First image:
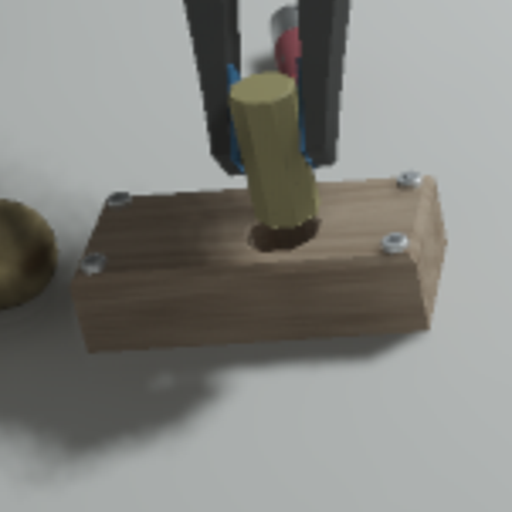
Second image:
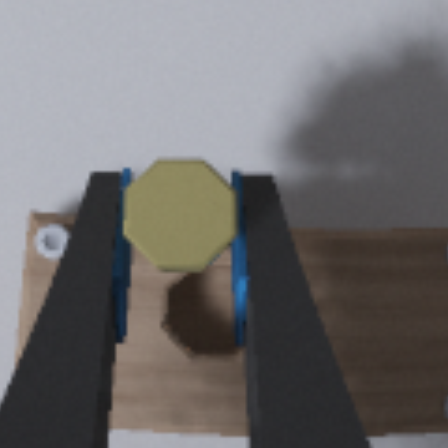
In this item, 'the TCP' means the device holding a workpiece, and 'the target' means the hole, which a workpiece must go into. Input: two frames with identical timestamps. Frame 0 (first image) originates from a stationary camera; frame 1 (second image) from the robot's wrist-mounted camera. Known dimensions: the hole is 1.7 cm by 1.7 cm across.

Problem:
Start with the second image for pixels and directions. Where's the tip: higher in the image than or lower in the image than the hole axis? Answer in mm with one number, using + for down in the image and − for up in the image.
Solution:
-14.2

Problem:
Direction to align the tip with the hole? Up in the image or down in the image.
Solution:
Down
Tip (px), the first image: [288, 212]
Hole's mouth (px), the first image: [281, 230]
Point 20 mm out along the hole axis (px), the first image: [266, 161]
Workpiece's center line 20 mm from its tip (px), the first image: [272, 139]
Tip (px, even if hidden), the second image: [182, 229]
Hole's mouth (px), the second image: [215, 310]
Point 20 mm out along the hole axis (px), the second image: [219, 312]
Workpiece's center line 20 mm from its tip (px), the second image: [181, 220]
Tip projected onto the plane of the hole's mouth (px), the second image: [182, 234]
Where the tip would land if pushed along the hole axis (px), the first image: [299, 259]

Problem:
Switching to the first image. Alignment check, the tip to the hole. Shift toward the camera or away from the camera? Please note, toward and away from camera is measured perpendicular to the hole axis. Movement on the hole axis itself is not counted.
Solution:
Away
